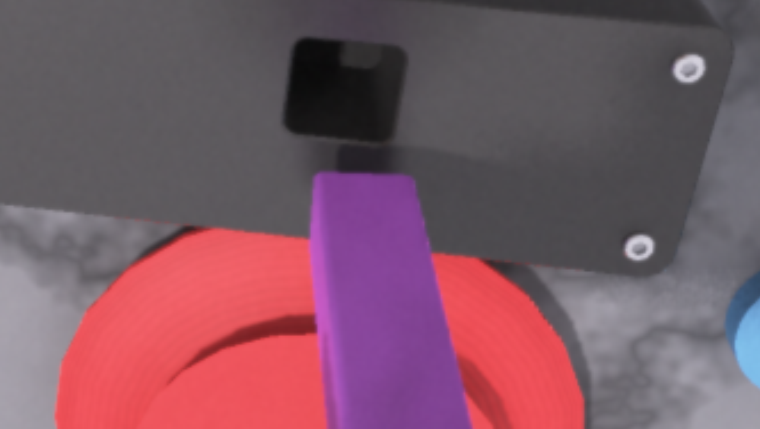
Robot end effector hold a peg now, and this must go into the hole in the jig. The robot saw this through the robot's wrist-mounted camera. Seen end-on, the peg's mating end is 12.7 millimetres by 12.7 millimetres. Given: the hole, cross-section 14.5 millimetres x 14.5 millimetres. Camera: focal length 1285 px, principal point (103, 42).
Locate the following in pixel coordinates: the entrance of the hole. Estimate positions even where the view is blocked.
(343, 92)
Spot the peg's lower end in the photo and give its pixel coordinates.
(360, 212)
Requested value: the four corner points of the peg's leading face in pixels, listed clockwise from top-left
(318, 173), (409, 176), (401, 251), (312, 247)
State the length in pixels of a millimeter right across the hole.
7.7
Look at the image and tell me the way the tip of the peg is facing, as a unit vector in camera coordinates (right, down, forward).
[0.09, -0.44, 0.89]
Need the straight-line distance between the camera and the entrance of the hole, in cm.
17.3 cm
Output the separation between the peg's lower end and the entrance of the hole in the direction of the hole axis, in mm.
8.2 mm
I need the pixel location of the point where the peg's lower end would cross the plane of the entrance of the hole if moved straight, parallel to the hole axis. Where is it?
(356, 180)
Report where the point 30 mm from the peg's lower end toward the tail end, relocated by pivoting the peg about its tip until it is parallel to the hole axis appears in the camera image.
(375, 359)
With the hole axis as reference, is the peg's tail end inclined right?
yes
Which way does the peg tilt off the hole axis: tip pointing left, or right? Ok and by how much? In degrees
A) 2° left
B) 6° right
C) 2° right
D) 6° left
A
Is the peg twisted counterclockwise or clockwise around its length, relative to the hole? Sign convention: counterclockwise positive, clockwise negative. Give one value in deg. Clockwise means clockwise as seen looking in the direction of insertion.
4
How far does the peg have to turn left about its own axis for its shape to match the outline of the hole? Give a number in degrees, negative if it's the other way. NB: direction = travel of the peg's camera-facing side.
-4
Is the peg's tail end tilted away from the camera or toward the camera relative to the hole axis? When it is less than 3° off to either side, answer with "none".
none
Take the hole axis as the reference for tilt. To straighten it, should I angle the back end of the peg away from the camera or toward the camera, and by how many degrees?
Toward the camera, 2 degrees
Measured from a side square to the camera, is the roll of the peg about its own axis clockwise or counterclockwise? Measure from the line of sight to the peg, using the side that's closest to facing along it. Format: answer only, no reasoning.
clockwise
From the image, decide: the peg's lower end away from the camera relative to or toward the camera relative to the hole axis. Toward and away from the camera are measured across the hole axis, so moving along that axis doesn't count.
away
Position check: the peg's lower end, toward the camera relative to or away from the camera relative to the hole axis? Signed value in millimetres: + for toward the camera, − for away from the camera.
-13.6
